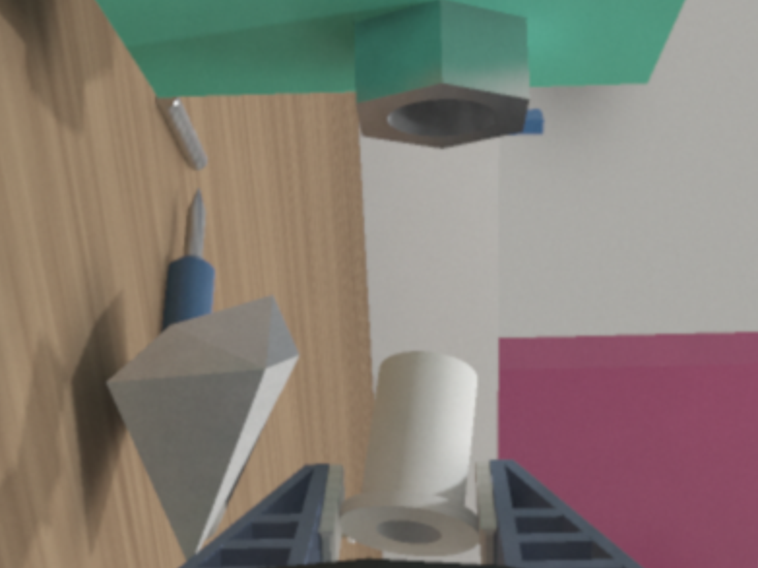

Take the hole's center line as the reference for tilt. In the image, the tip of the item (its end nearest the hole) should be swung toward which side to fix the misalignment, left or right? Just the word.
left
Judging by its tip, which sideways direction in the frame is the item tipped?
Right
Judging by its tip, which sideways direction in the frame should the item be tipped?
Left
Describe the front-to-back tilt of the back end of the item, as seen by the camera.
Leaning toward the camera
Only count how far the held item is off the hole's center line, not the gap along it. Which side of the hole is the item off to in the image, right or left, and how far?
Left, 2.9 mm
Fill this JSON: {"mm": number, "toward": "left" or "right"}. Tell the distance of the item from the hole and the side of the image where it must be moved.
{"mm": 2.9, "toward": "right"}
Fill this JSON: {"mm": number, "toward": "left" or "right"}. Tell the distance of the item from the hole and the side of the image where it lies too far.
{"mm": 2.9, "toward": "left"}
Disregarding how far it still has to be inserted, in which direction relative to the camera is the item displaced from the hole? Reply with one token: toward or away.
away
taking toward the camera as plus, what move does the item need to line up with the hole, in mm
+3.6 mm
